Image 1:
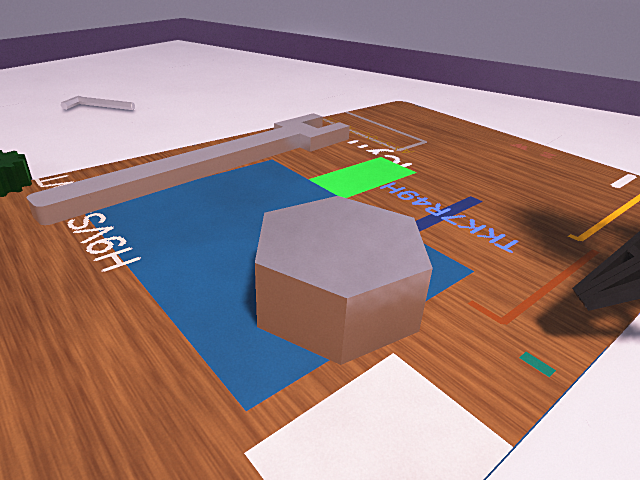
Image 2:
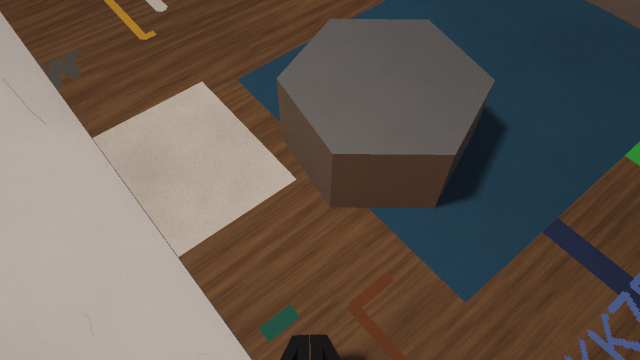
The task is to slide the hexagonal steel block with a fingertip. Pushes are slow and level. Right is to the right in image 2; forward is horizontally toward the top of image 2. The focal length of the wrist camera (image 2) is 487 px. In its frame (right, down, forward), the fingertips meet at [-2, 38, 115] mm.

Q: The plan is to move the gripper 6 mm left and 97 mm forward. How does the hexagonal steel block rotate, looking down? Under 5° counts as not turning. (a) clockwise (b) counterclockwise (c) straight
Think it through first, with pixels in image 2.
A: The push goes from [309, 342] to [297, 61].
In image 2, it goes mostly up.
The center of mass is at [380, 110]. Projected to the push's height, it's at [383, 94].
The push's line passes left of the center of mass.
Pushing up, left of the center of mass, turns it clockwise.
Answer: a
